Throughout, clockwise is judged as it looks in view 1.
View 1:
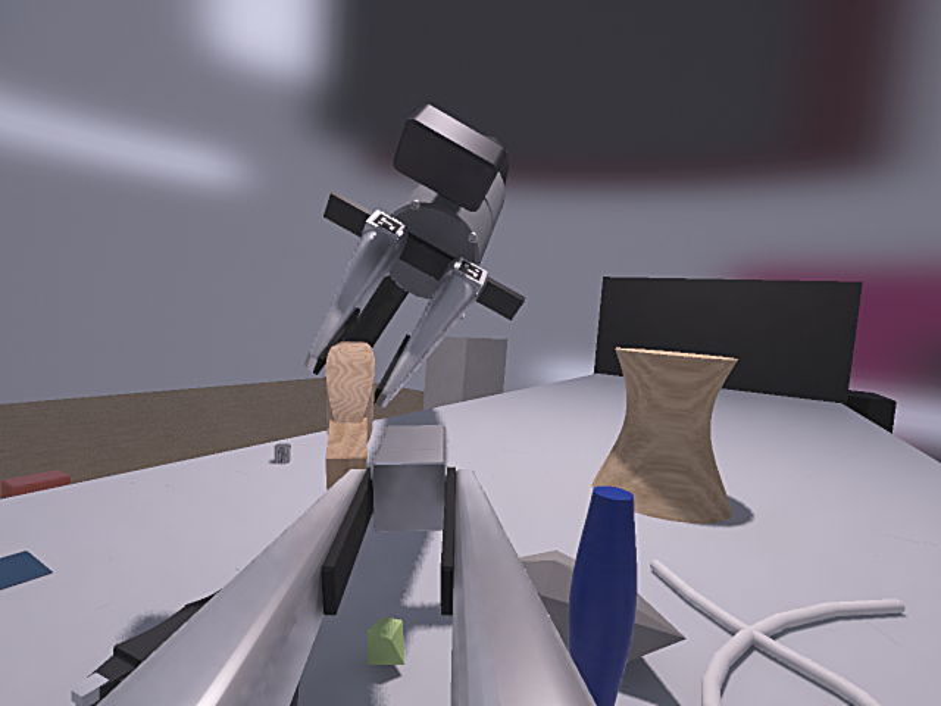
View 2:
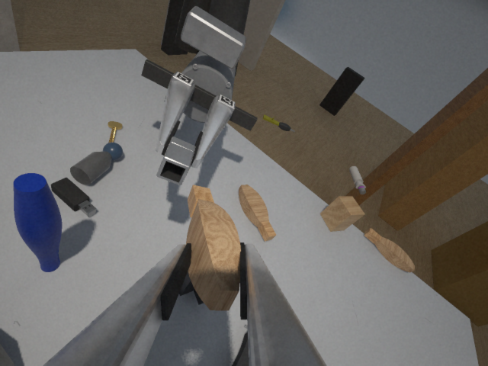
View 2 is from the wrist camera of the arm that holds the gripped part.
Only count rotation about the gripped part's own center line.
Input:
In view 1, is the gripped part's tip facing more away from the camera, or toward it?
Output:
toward

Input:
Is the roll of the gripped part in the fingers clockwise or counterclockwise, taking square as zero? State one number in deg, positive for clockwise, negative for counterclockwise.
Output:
-23

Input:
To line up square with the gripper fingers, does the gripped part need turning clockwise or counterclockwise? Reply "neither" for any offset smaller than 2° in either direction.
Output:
clockwise
